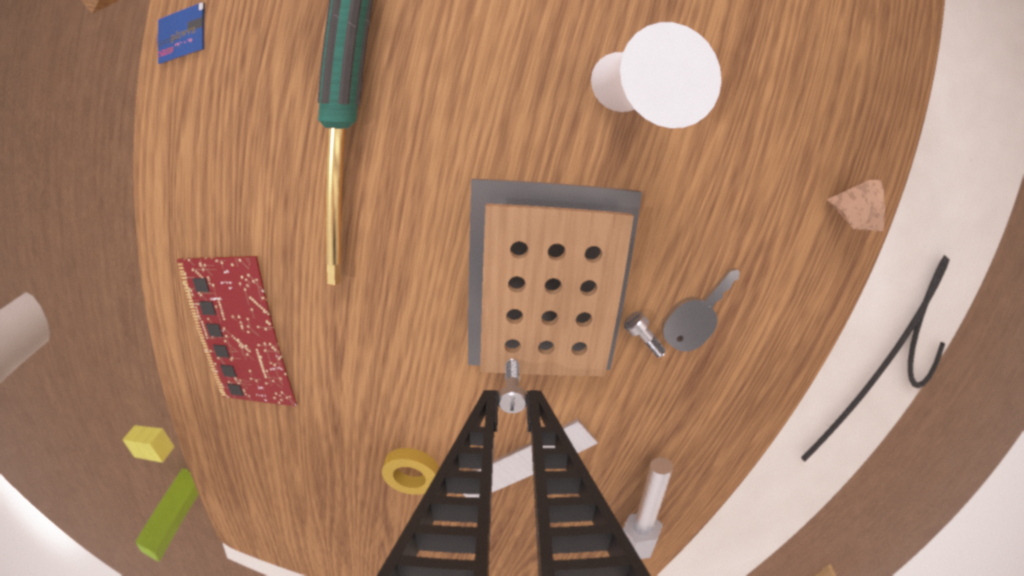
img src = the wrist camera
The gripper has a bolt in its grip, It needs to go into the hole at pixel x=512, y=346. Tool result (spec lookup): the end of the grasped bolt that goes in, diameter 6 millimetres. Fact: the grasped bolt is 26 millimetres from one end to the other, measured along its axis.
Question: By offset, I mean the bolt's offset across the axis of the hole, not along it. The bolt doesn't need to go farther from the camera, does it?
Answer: No, it doesn't.

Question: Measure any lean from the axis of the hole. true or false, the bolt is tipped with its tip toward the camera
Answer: true

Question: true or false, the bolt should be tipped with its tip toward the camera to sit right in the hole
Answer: false
